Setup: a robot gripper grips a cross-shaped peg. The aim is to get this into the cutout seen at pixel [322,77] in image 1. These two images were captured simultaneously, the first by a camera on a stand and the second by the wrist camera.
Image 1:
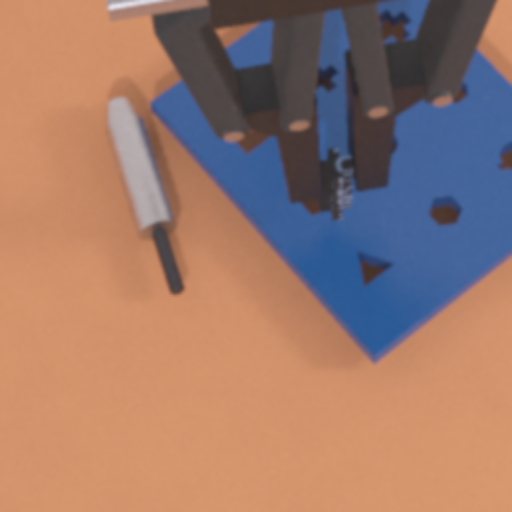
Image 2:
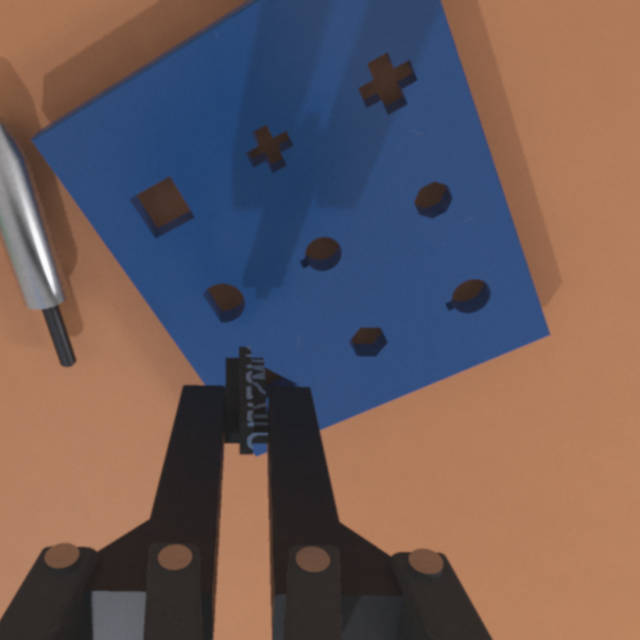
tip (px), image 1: x=334, y=205
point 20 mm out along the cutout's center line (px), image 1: x=322, y=42
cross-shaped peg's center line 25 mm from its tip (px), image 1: x=335, y=163
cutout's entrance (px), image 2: x=269, y=149
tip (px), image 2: x=244, y=362
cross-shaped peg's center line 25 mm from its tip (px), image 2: x=246, y=437
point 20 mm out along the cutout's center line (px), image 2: x=273, y=185
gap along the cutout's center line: 11.3 mm
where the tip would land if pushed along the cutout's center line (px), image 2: x=244, y=335
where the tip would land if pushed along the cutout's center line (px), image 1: x=334, y=223

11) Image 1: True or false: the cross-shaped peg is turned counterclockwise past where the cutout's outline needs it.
False

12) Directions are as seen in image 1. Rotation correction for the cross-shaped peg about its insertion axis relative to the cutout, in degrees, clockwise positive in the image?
-29

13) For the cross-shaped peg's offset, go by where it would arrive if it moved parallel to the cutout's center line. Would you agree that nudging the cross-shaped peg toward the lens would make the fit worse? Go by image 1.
Yes

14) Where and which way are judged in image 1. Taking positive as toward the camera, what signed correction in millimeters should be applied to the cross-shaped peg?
-41.8 mm

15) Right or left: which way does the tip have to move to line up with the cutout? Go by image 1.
left

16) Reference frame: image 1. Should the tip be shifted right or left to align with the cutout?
left

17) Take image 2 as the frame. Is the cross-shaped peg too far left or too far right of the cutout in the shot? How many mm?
Left, 6.9 mm

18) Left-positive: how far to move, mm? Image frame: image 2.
-6.9 mm

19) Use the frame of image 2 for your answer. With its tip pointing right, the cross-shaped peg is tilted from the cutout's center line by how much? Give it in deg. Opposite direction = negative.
0
